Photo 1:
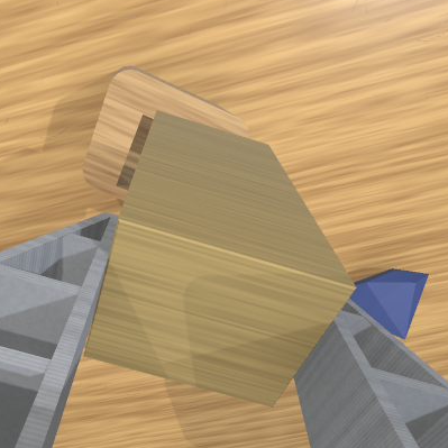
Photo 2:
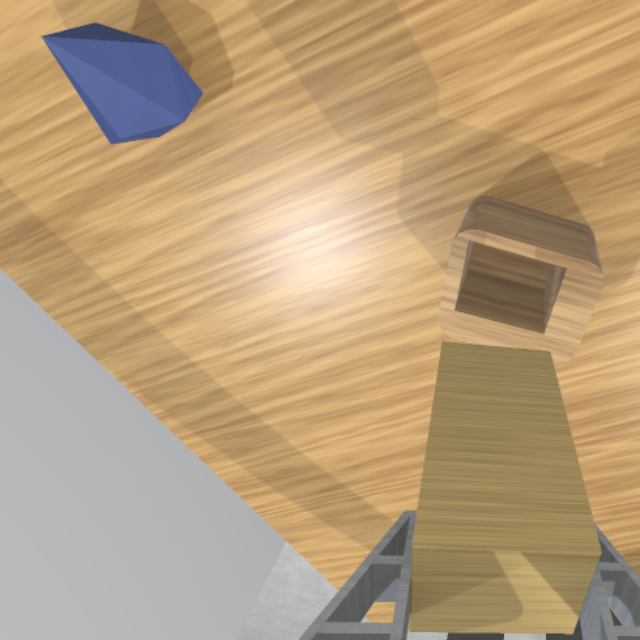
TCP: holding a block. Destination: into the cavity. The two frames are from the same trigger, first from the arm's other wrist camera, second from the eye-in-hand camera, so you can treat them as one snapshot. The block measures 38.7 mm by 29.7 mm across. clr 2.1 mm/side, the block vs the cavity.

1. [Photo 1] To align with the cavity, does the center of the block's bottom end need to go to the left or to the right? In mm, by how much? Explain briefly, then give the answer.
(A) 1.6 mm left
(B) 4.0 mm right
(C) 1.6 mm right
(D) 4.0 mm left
Leading end at (197, 170), cavity at (171, 169)
Gap along the axis ≈ 51.7 mm
Pushed straight in, it lands at (181, 142)
Its miss has a component of 8.7 px to the right
Scale that way ≈ 2.15 px/mm
Offset = 8.7 / 2.15 = 4.0 mm
Final answer: D
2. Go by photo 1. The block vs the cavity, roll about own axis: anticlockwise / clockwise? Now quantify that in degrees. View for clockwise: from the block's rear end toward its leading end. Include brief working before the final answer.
Across its leading end, its midline runs from (144, 154) to (250, 186)
Matched to the cavity, that would run from (146, 147) to (246, 192)
So it's rolled about 7° anticlockwise
Final answer: anticlockwise, 7 degrees
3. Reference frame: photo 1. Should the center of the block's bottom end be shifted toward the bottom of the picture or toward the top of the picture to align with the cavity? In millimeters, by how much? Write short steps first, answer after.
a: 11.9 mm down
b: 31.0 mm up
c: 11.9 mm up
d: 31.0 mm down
Leading end at (197, 170), cavity at (171, 169)
Gap along the axis ≈ 51.7 mm
Pushed straight in, it lands at (181, 142)
Its miss has a component of 26.7 px toward the top of the picture
Scale that way ≈ 2.24 px/mm
Offset = 26.7 / 2.24 = 11.9 mm
Final answer: a
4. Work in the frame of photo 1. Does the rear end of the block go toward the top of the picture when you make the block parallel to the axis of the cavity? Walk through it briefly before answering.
Leading end at (197, 170)
50 mm back along its center line: (200, 231)
If it were straight, that would be at (227, 221)
The difference has a component of 11.0 px toward the bottom of the picture
At about 3.84 px/mm, that's 11.0 / 3.84 = 2.9 mm
Its rear end leans asin(2.9 / 50) = 3° that way, so its leading end points toward the top of the picture
Final answer: yes
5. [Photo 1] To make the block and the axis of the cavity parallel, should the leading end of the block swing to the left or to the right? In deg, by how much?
left, 7 degrees
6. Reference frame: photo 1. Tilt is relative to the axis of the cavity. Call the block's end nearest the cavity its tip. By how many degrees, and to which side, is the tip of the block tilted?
7° to the right
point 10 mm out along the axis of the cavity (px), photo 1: (173, 174)
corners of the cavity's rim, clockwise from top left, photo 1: (142, 114), (228, 151), (195, 217), (115, 185)
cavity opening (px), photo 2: (508, 290)
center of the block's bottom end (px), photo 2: (492, 381)
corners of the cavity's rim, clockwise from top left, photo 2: (468, 240), (567, 268), (544, 334), (454, 310)
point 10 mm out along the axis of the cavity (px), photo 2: (507, 300)
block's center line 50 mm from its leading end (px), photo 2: (496, 473)
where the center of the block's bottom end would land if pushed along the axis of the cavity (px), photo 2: (503, 314)
